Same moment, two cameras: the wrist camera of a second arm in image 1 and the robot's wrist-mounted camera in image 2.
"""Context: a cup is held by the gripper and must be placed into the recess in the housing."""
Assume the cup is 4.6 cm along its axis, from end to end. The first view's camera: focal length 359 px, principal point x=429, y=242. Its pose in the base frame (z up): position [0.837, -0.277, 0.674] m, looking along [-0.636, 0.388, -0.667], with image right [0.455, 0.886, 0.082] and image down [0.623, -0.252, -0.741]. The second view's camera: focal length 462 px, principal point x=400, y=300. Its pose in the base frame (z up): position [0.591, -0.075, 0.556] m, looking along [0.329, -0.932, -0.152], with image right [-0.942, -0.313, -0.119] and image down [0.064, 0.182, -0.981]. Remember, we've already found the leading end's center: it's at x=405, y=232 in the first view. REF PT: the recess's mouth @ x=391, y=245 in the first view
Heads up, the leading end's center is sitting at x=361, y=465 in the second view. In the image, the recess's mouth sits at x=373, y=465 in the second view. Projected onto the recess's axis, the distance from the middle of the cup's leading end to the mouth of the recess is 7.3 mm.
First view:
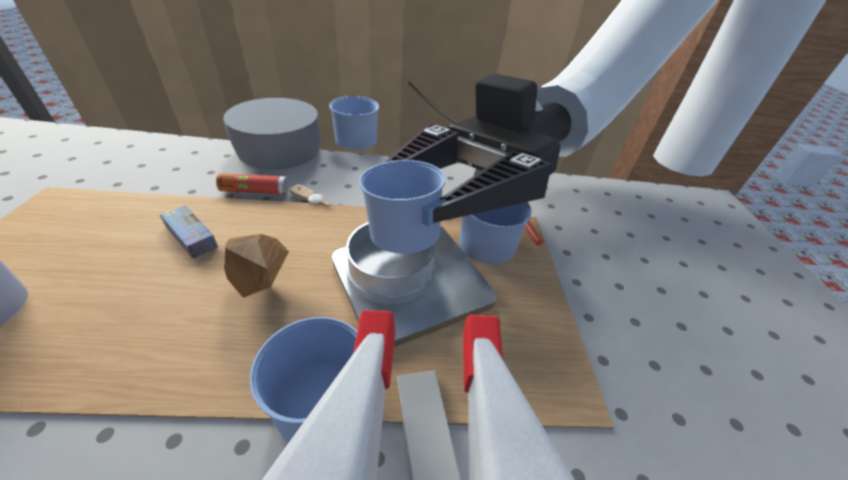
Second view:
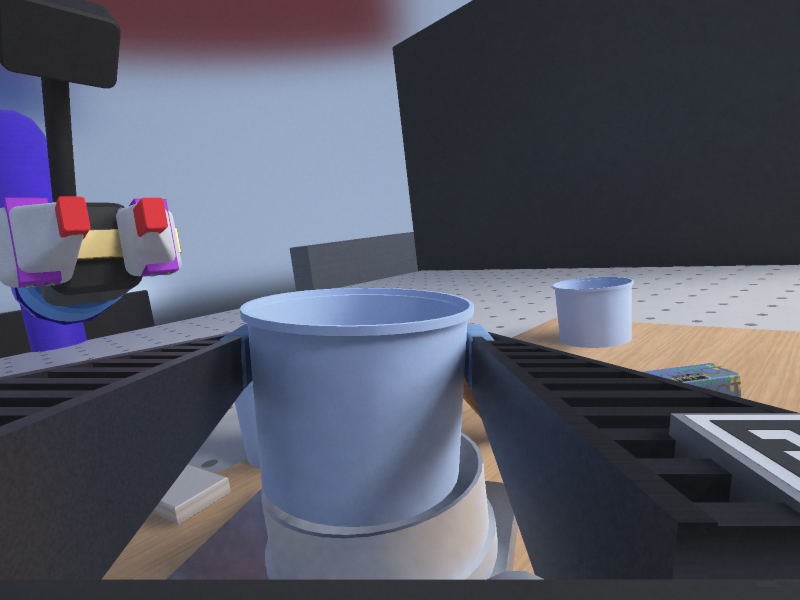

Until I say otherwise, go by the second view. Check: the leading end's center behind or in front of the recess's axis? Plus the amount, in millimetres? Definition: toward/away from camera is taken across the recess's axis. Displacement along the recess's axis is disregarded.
13 mm in front

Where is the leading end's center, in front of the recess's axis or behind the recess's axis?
in front

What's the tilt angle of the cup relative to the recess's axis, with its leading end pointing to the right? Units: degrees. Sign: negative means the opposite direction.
-7

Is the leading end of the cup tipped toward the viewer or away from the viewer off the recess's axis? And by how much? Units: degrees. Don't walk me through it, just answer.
1° away
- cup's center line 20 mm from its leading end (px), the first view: x=404, y=210
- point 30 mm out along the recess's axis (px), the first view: x=391, y=214
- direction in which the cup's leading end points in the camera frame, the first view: [0.00, 0.80, 0.60]
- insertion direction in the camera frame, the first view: [-0.08, 0.74, 0.67]
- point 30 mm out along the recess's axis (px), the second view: x=360, y=372
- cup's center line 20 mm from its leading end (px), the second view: x=360, y=397
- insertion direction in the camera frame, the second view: [0.12, 0.98, 0.15]
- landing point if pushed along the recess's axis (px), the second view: x=365, y=489
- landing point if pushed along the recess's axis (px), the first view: x=404, y=239

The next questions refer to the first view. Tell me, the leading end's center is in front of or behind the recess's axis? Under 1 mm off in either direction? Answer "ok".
behind

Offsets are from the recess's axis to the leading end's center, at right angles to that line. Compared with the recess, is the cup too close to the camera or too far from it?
Too far
